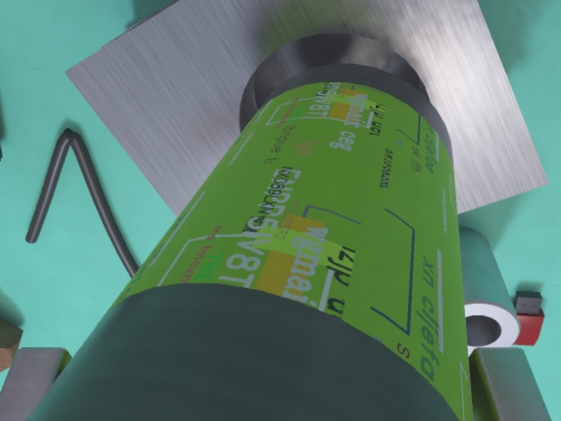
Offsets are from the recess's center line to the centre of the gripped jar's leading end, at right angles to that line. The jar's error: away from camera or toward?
Away from the camera.
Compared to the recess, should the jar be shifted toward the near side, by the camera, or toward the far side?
Toward the near side, 4 mm.
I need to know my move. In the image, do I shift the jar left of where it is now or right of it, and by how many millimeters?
Left of it, 5 mm
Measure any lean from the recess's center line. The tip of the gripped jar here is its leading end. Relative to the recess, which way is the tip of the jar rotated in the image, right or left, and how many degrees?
Right, 9 degrees
